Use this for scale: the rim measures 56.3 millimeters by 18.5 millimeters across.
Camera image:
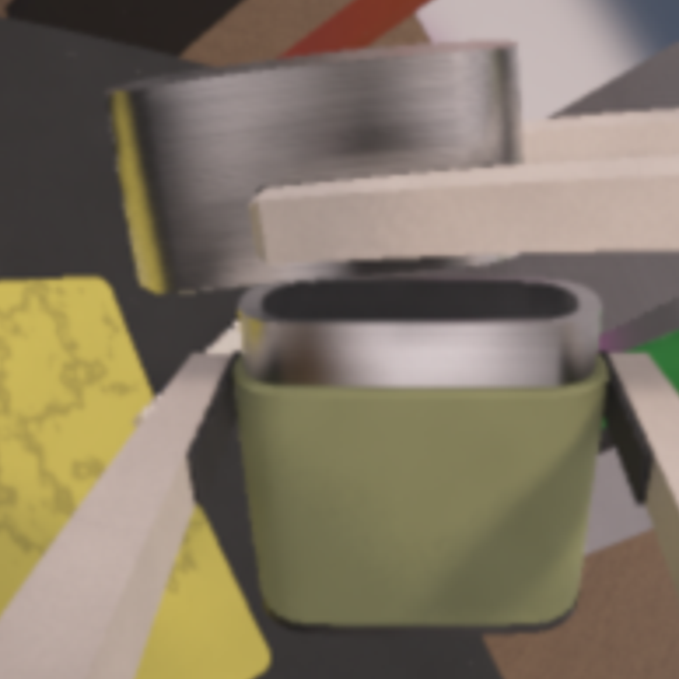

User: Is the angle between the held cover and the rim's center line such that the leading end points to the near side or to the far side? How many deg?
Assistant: Near side, 0.9°
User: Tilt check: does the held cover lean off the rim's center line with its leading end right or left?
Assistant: Right
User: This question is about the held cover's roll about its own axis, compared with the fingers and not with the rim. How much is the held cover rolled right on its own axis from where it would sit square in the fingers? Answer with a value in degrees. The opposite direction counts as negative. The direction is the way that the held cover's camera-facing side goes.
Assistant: 0.0
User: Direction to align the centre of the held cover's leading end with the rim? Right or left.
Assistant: Right
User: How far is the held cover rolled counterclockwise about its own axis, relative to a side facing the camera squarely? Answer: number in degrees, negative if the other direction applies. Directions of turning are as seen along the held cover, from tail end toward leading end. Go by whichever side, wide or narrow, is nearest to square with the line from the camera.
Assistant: -8.1
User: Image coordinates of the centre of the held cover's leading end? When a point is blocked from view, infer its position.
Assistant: (330, 255)
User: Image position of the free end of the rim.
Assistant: (420, 299)
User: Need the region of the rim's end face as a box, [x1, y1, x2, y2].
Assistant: [238, 278, 601, 323]
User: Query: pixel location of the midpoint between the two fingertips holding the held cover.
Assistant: (275, 196)
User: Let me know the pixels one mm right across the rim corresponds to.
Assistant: 6.5
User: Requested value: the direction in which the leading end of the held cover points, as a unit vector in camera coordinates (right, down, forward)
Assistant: [0.08, 0.90, 0.43]
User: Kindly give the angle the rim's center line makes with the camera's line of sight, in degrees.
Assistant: 68.1°
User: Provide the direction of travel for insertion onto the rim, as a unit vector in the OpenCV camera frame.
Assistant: [0.00, 0.90, 0.44]
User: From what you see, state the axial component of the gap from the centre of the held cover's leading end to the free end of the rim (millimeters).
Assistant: 7.0 mm
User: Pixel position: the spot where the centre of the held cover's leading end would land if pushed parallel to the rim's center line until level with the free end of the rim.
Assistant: (331, 298)
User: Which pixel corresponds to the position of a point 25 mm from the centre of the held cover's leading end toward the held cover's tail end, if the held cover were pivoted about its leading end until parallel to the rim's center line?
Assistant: (324, 91)
